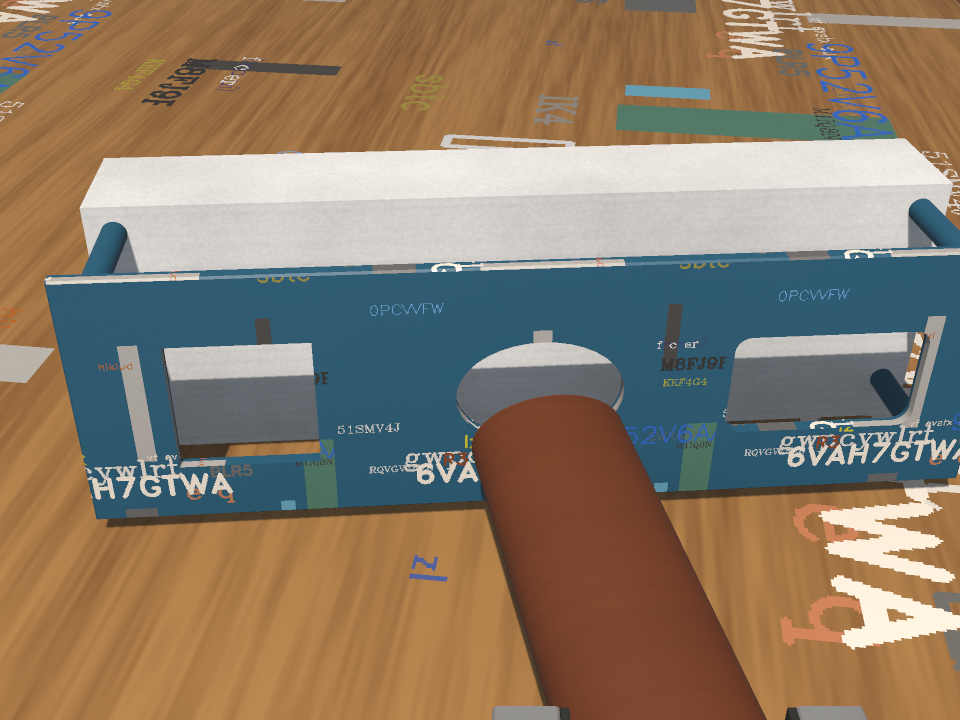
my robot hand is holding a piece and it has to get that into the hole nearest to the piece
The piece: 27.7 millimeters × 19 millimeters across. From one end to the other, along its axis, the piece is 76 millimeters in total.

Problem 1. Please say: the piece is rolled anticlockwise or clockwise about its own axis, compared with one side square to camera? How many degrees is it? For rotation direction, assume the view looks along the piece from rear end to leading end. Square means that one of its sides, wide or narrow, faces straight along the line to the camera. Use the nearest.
clockwise, 19°

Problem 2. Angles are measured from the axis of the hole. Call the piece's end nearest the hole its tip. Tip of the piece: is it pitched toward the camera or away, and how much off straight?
Toward, 3°

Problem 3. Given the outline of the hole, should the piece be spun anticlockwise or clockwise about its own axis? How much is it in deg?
0°

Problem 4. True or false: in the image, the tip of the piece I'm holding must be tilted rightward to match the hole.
True

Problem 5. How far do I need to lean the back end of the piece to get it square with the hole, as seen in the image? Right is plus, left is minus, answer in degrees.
-6°

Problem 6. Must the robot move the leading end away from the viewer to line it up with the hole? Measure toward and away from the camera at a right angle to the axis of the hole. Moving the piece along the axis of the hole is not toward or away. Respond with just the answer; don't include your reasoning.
no

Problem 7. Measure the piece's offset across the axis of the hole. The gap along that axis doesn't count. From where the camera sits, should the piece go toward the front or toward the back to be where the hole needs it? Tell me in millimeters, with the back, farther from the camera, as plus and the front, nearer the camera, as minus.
-2 mm
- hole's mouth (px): [540, 394]
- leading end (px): [547, 438]
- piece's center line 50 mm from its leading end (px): [631, 652]
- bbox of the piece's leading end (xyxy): [472, 394, 621, 479]
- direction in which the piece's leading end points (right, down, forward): [-0.19, -0.56, 0.81]
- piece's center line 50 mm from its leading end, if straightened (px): [595, 647]
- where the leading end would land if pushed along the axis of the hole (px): [539, 402]
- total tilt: 7°
